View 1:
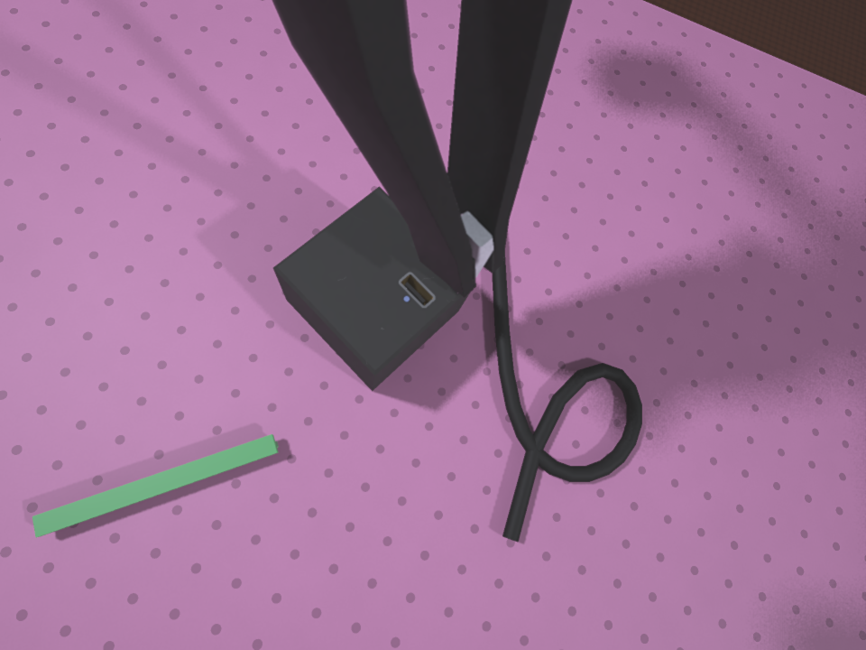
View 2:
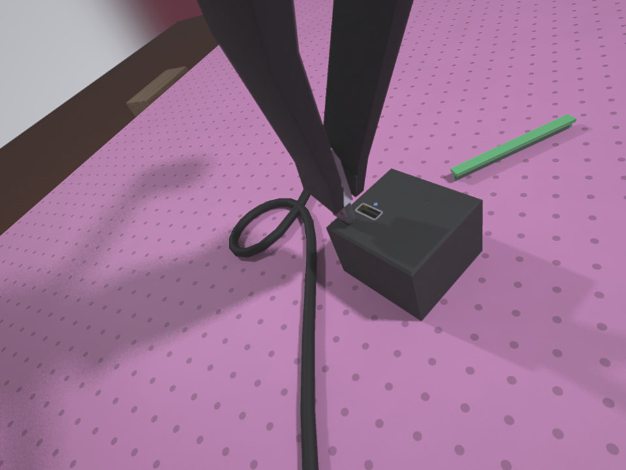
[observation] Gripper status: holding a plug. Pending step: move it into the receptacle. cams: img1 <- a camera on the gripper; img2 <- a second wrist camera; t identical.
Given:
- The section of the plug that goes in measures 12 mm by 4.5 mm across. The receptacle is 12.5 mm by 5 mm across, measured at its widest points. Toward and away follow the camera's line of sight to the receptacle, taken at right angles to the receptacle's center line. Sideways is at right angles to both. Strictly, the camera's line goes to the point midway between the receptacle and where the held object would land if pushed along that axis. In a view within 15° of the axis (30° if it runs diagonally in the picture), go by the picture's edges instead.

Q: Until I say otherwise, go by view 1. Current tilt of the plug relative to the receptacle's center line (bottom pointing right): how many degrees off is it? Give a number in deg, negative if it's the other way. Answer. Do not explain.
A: 0.0
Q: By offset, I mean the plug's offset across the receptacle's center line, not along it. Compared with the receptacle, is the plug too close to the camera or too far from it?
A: Too far
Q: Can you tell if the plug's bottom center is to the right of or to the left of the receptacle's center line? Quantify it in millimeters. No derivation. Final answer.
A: 9.7 mm right
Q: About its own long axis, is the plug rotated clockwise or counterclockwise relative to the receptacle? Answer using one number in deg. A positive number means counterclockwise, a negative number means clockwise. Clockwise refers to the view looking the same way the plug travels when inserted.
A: -1.5
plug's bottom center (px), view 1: [450, 279]
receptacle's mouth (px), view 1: [417, 290]
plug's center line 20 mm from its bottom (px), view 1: [460, 257]
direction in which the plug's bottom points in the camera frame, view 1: [-0.15, 0.28, 0.95]
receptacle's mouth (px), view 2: [368, 211]
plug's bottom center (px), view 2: [344, 216]
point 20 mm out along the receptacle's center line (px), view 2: [359, 180]
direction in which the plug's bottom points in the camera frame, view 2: [0.30, 0.67, 0.68]
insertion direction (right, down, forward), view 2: [0.30, 0.67, 0.68]
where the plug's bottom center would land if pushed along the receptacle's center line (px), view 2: [345, 221]
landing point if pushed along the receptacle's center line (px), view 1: [448, 282]
